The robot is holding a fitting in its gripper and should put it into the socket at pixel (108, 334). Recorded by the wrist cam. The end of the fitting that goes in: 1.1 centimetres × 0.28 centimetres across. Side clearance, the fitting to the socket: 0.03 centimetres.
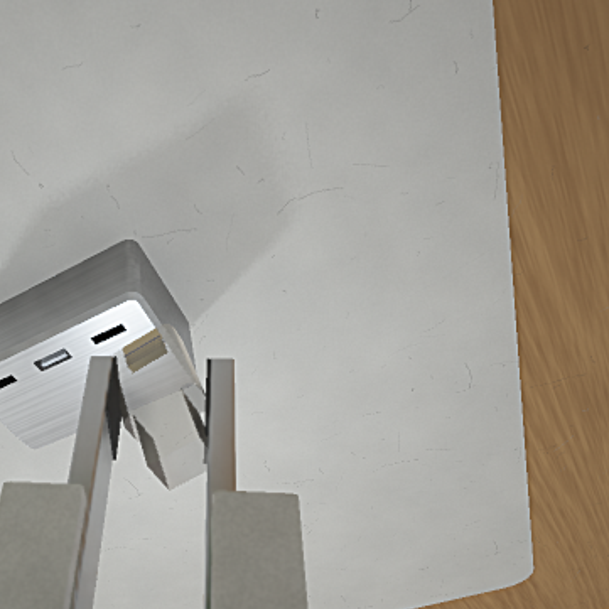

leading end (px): (141, 340)
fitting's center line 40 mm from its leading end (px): (175, 440)
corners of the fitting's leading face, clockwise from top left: (122, 347), (155, 328), (159, 334), (127, 353)
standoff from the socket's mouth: 21.2 mm
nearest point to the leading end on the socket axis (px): (109, 381)
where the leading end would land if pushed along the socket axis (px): (138, 294)
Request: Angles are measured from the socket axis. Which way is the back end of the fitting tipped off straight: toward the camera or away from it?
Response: The back end is tipped toward the camera.
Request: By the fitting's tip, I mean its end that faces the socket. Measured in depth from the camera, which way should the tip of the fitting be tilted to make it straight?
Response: Toward the camera
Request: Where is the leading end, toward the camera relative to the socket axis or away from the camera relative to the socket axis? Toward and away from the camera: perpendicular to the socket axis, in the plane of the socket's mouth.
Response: toward
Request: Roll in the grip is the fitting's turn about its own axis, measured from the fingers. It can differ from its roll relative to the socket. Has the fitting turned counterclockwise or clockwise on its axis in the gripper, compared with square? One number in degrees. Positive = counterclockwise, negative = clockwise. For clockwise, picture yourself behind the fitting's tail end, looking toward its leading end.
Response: 27
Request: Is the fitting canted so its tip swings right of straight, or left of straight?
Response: Left
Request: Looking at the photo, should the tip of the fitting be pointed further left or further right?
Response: It should be pointed further right.
